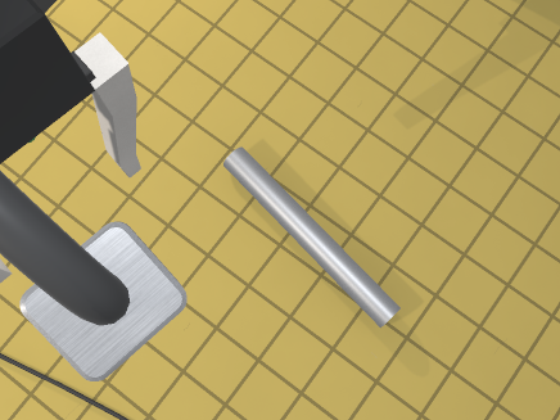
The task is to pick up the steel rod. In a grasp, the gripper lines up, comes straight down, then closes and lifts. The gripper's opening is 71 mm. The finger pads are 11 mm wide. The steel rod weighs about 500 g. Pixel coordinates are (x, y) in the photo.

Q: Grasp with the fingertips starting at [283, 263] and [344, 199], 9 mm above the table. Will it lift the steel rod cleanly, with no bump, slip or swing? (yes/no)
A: yes
